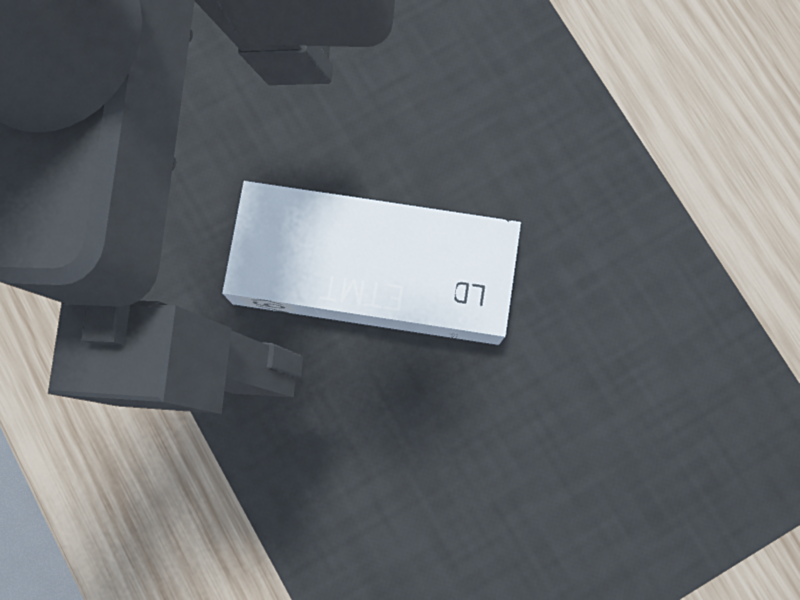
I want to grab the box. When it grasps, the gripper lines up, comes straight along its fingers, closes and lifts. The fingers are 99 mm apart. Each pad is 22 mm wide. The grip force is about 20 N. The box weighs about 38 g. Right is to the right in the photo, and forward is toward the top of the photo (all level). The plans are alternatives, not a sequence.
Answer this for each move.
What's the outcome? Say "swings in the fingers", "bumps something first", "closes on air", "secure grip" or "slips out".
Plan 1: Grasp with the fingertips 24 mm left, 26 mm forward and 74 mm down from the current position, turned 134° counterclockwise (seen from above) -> slips out
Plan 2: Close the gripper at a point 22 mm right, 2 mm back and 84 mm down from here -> secure grip
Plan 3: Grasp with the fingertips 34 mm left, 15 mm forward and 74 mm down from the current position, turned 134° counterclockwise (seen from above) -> slips out
